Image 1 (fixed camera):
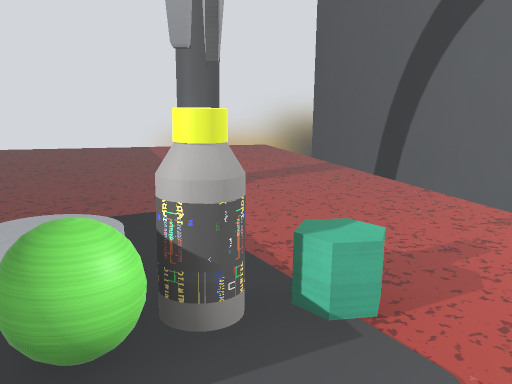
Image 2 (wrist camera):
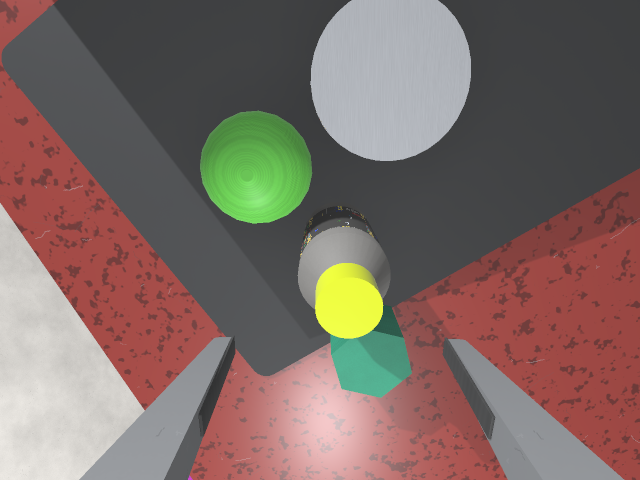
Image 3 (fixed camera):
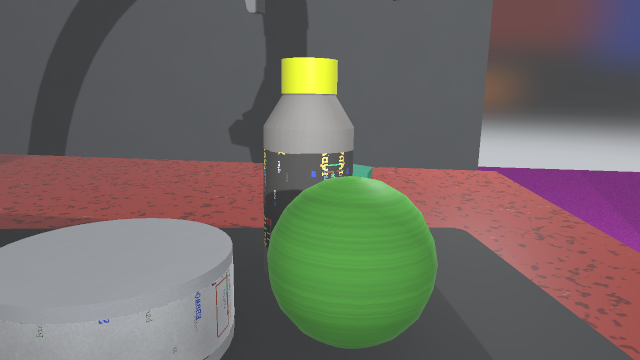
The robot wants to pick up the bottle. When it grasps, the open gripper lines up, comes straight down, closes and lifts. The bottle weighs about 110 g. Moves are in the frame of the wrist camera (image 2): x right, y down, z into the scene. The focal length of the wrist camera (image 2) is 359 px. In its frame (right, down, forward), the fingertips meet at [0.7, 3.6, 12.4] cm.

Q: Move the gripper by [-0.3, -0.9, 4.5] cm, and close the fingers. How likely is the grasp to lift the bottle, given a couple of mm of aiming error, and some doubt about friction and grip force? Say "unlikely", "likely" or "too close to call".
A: too close to call

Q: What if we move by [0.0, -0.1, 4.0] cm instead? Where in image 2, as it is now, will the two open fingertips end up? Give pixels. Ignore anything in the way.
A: [255, 316] and [413, 317]

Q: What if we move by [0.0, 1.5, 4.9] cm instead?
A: [259, 346] and [408, 347]

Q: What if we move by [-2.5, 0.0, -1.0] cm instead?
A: [148, 353] and [374, 355]

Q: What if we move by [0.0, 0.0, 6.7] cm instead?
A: [264, 307] and [400, 308]
